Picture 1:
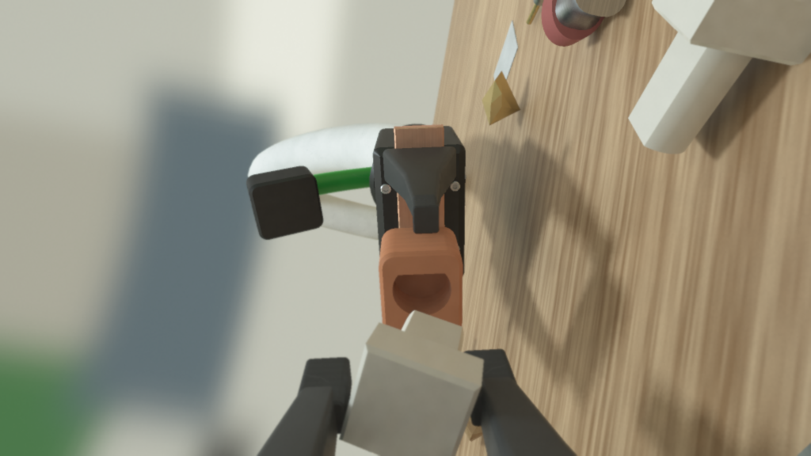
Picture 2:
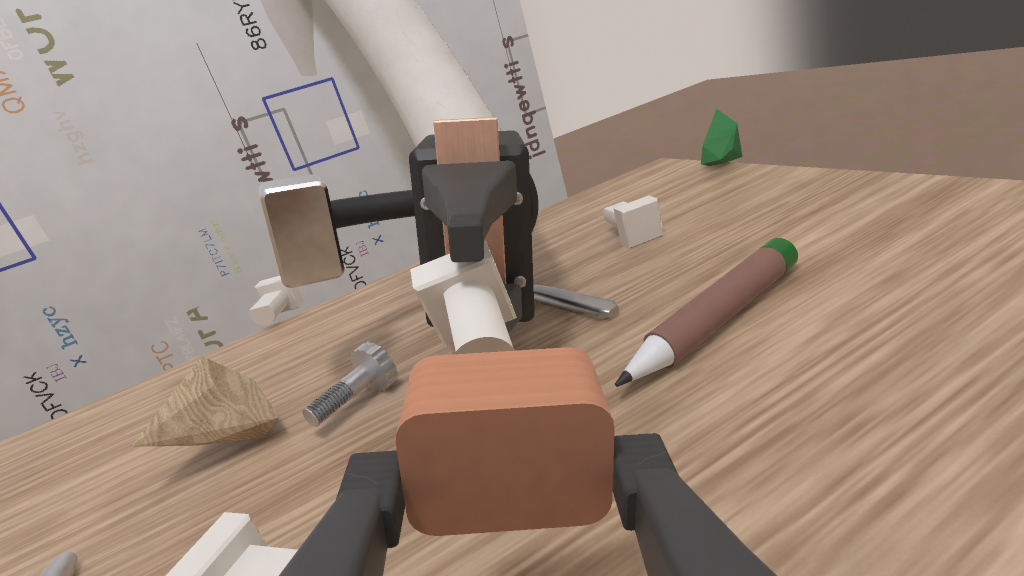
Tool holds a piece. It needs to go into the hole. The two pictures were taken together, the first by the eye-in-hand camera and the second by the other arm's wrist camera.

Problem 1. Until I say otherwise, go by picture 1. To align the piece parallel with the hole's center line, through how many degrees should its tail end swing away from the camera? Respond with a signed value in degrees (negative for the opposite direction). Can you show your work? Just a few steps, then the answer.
Tip at (433, 333)
30 mm back along its center line: (413, 392)
If it were straight, that would be at (441, 412)
The difference has a component of 18.2 px closer to the camera
At about 3.5 px/mm, that's 18.2 / 3.5 = 5.2 mm
Its tail end leans asin(5.2 / 30) = 10° that way, so its tip points farther from the camera
Answer: 10

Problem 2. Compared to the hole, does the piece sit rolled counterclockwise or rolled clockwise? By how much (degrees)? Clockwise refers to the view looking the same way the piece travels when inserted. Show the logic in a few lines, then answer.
Across its tip, its midline runs from (405, 323) to (462, 343)
Matched to the hole, that would run from (404, 331) to (463, 335)
So it's rolled about 17° clockwise
Answer: 17 deg clockwise

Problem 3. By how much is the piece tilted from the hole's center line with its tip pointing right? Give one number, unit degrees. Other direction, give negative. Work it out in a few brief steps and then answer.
Tip at (433, 333)
30 mm back along its center line: (413, 392)
If it were straight, that would be at (441, 412)
The difference has a component of 26.3 px left
At about 4.47 px/mm, that's 26.3 / 4.47 = 5.9 mm
Its tail end leans asin(5.9 / 30) = 11° that way, so its tip points right
Answer: 11

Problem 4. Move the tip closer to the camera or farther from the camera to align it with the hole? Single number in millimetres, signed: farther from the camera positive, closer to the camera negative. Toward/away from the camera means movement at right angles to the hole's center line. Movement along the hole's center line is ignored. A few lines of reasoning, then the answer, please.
Picture 1: tip at (433, 333), hole at (421, 290)
Picture 2: tip at (483, 363), hole at (478, 407)
Let g be the gap along the axis, d the offset away from picture 1's camera, and s the offset to the right in picture 1
s ≈ 2.4 mm
In picture 1 it looks 12.4 mm out along the axis: 0.5 g + 0.87 d - 0.01 s = 12.4
In picture 2 it looks 1.0 mm across the axis (right is positive): 1.0 d + 0.02 s = 1.0
Solving: g = 23.2 mm, d = 1.0 mm
Answer: -1.0

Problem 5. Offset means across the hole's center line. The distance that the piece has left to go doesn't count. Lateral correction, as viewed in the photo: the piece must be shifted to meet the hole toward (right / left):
Left

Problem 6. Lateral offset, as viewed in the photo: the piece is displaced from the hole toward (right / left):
Right
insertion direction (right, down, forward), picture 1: [0.00, -0.37, 0.93]
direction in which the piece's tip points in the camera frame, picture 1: [0.21, -0.22, 0.95]
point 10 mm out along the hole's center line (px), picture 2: (479, 382)
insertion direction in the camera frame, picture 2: [0.05, 0.38, -0.93]
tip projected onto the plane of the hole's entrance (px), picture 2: (483, 416)
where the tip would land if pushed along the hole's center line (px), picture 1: (429, 292)

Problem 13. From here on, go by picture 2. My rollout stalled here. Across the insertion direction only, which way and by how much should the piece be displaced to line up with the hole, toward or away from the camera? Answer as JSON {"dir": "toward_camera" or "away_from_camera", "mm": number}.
{"dir": "toward_camera", "mm": 2.4}
